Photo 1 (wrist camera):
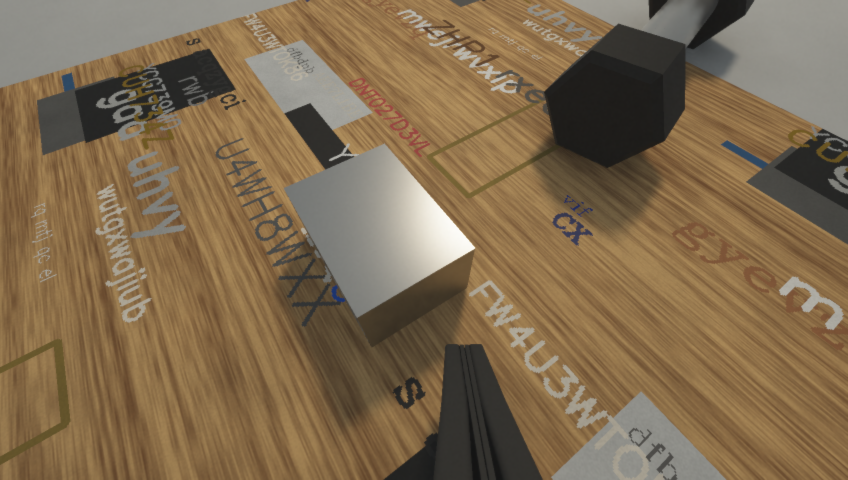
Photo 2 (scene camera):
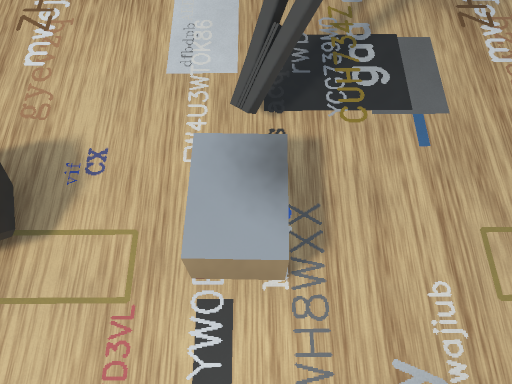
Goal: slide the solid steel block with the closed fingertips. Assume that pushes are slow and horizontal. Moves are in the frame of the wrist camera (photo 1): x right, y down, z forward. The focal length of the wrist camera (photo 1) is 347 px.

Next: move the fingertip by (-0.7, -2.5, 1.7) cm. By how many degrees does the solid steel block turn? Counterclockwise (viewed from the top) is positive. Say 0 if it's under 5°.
10
